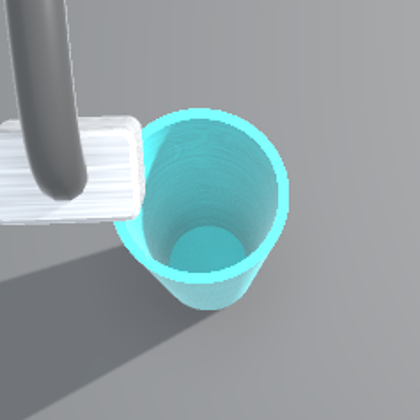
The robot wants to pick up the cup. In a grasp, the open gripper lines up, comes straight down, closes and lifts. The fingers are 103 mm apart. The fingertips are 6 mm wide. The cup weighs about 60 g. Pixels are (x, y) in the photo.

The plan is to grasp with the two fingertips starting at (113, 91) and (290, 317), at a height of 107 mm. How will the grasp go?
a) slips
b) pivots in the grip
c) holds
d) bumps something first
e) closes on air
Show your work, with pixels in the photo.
Way in: clear.
The fingers overlap it by 7 mm from their tips.
Width at the pads: 61 mm
Once gripped, the pads press on it head-on.
Weight: about 60 g
Center of mass: (204, 236), 3 mm horizontally from the middle of where it's gripped
The pads can hold that.
Answer: c
